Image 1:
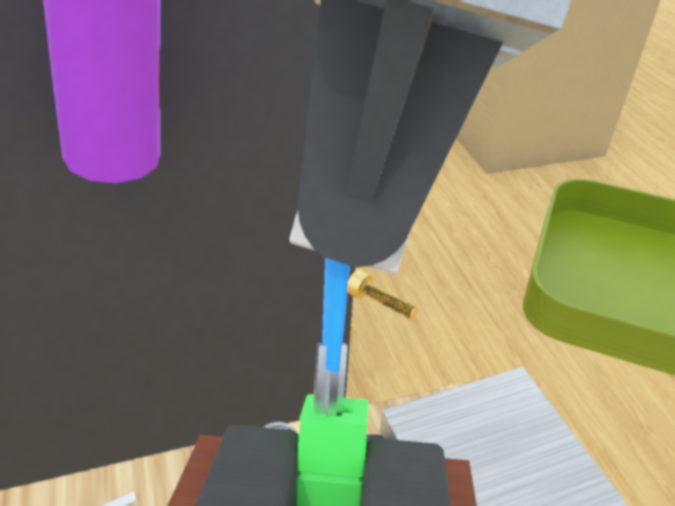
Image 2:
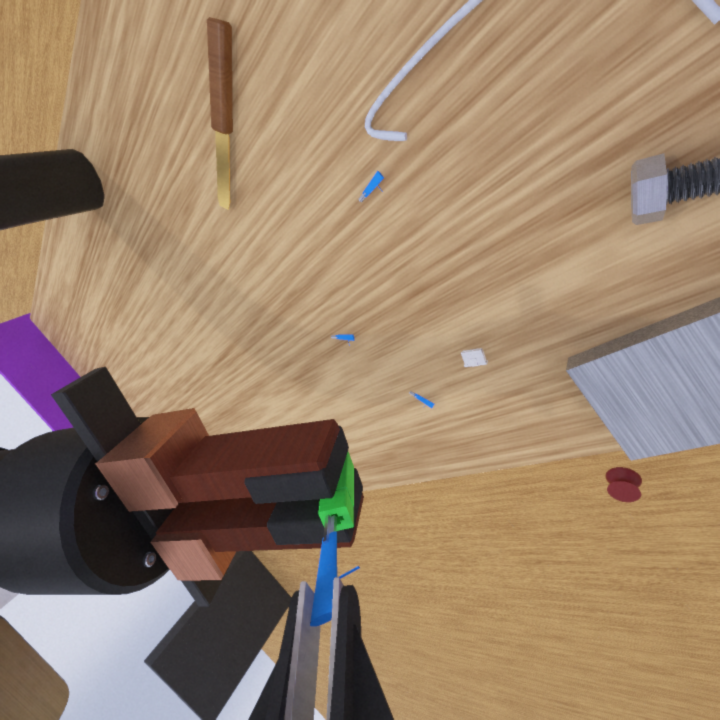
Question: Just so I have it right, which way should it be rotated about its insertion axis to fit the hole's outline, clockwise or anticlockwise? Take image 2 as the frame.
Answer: Clockwise
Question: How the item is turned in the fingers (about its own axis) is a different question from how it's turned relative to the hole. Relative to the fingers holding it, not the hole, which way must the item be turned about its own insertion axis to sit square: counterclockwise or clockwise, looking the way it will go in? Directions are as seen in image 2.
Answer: Clockwise
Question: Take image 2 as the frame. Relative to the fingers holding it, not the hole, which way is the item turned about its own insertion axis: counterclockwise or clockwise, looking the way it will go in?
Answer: Counterclockwise
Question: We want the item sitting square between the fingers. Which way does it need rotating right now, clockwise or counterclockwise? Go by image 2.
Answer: It needs rotating clockwise, by 25.1°.
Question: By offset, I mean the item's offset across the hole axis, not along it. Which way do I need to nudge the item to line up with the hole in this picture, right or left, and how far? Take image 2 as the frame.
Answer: Right, 1.5 mm
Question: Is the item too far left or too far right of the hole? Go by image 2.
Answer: left
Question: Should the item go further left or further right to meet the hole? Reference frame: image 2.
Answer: right
